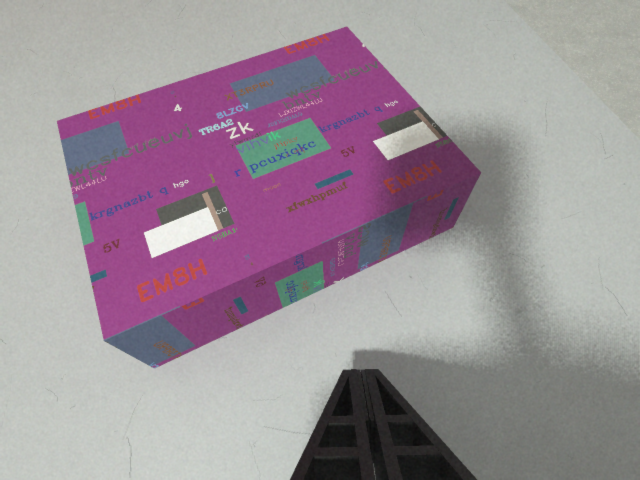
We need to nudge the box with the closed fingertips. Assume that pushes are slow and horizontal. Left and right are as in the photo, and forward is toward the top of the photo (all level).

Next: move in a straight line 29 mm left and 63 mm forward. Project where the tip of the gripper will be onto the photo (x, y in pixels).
[281, 227]

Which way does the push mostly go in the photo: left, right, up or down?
up

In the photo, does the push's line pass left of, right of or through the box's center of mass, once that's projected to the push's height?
Through it

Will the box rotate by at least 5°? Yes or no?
No

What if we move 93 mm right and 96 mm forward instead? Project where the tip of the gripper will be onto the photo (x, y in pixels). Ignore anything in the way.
[558, 159]
